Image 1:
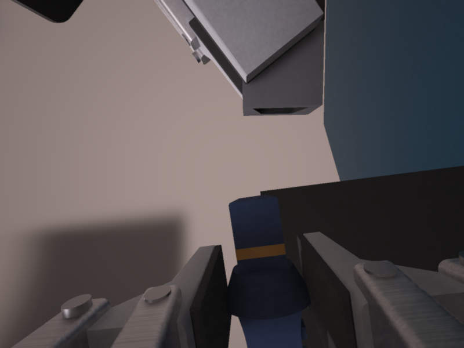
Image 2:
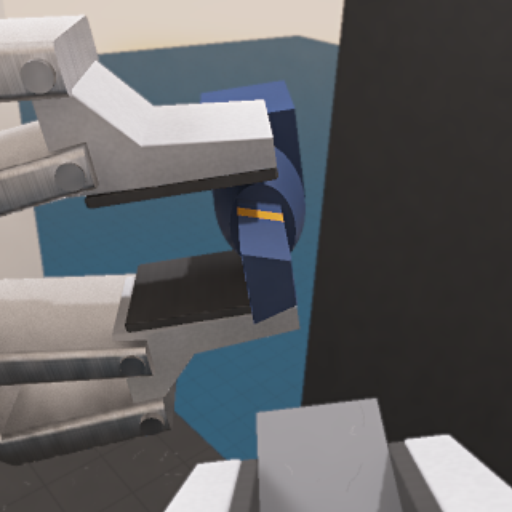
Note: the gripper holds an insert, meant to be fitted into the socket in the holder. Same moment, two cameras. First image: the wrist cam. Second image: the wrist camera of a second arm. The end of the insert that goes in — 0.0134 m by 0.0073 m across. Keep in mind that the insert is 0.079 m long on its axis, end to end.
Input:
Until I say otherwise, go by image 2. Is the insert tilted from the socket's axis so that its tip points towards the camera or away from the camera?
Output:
Towards

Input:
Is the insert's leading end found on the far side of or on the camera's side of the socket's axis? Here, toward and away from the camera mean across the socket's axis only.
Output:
Camera's side

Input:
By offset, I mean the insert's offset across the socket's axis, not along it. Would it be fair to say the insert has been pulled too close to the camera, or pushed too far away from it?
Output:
pulled

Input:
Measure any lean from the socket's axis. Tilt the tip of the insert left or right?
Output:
Left

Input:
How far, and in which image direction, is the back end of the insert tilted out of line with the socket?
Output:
2° to the left
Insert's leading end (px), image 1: (252, 198)
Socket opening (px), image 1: (278, 111)
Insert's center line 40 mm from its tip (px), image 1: (272, 332)
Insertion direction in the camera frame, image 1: [-0.01, -1.00, -0.08]
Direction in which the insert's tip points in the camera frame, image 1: [-0.15, -0.99, -0.03]
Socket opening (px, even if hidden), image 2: (322, 456)
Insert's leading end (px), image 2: (271, 287)
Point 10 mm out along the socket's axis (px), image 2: (314, 395)
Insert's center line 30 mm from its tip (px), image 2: (259, 205)
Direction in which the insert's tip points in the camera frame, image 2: [0.07, 0.51, -0.86]
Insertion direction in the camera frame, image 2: [0.05, 0.63, -0.78]
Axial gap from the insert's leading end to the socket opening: 25 mm
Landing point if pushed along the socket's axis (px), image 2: (281, 423)
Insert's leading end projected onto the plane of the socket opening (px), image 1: (252, 108)

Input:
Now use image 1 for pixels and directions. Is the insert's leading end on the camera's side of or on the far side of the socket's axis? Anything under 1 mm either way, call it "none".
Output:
Camera's side
